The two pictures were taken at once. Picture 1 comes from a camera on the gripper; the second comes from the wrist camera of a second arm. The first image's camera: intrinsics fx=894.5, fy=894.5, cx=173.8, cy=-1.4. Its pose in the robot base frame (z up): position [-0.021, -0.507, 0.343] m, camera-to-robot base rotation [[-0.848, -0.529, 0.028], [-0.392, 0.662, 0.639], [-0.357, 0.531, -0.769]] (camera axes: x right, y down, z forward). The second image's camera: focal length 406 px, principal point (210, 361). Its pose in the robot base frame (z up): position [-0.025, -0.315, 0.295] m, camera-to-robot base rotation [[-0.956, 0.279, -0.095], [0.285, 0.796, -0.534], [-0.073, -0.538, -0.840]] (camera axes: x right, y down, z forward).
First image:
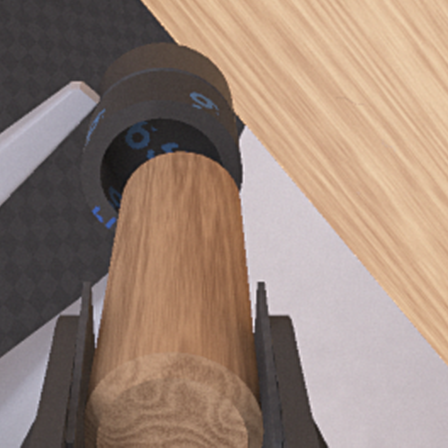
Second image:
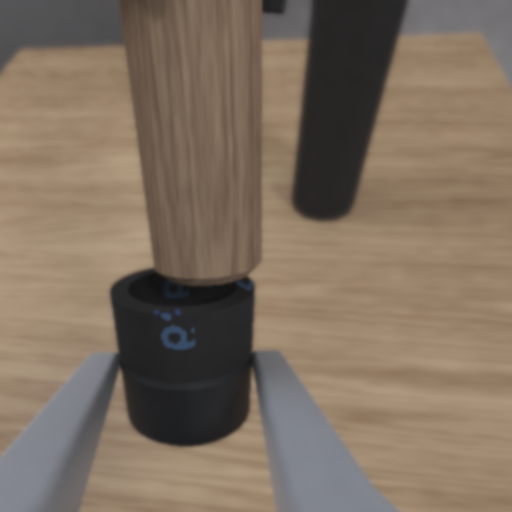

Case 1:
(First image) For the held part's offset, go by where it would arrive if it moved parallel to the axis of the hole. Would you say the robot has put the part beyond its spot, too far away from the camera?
Yes
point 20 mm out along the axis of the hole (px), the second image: (177, 183)
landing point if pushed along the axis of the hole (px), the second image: (208, 285)
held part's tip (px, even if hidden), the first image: (181, 202)
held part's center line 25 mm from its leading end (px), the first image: (178, 275)

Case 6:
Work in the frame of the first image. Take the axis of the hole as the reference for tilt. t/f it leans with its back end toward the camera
true
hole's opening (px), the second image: (183, 285)
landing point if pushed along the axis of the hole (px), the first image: (181, 193)
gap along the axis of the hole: 0.32 cm
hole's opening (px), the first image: (161, 175)
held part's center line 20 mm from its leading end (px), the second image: (201, 164)
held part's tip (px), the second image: (208, 270)
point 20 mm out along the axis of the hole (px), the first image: (160, 231)

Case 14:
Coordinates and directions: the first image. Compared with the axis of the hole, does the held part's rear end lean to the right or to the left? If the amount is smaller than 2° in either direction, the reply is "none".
none
